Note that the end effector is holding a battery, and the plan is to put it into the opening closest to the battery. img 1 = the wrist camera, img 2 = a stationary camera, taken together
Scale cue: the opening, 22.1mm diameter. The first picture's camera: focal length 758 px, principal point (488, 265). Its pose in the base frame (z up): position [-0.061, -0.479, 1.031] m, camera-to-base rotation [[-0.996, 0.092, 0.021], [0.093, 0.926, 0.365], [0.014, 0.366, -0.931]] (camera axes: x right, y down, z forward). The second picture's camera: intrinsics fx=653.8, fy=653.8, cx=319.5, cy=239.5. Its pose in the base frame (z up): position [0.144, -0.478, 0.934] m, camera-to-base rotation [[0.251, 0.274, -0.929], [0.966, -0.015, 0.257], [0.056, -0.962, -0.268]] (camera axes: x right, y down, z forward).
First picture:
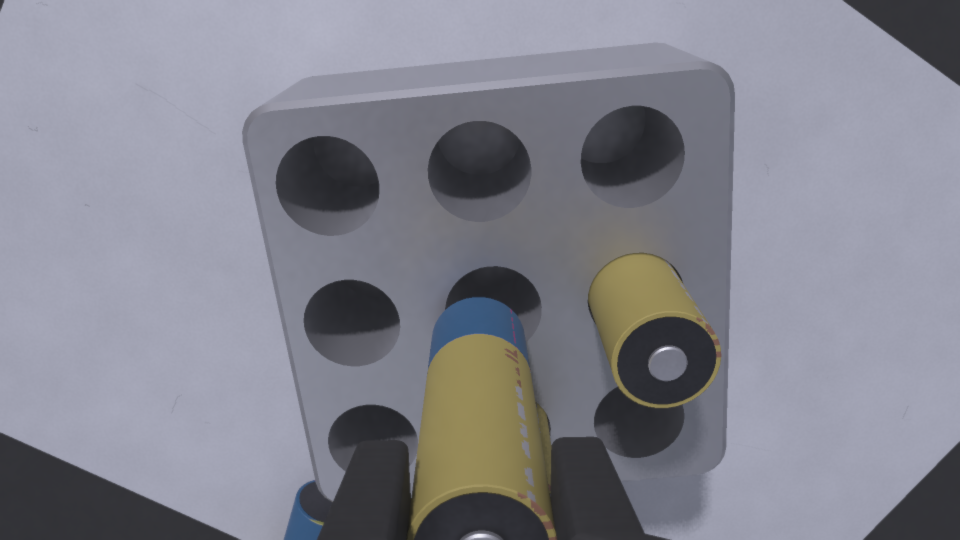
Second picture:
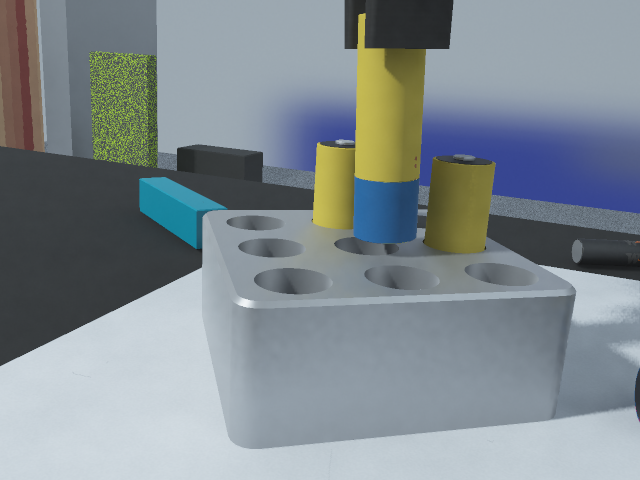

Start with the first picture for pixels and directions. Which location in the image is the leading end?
(478, 340)

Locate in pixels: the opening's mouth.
(493, 311)

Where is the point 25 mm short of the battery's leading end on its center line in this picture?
(479, 393)

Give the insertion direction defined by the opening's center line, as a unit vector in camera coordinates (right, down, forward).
[-0.01, -0.37, 0.93]

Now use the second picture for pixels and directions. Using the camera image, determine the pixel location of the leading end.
(384, 235)

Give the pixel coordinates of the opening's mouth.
(366, 245)

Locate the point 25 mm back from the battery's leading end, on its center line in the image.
(387, 161)

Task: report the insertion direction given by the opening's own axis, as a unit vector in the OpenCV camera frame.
[-0.06, 0.96, 0.27]

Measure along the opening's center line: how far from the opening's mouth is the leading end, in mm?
4.5 mm

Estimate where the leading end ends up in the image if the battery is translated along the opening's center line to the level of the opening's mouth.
(383, 248)

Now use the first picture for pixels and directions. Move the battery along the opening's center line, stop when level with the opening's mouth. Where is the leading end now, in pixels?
(478, 331)

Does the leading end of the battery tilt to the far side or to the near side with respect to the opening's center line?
far side

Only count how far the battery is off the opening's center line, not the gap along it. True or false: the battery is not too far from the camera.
False

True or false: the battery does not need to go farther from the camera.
True

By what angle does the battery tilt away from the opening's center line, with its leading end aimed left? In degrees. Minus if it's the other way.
0.3

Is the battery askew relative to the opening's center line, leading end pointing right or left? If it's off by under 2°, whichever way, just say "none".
none

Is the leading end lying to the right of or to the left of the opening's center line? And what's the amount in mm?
left, 3.6 mm

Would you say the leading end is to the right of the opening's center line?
no
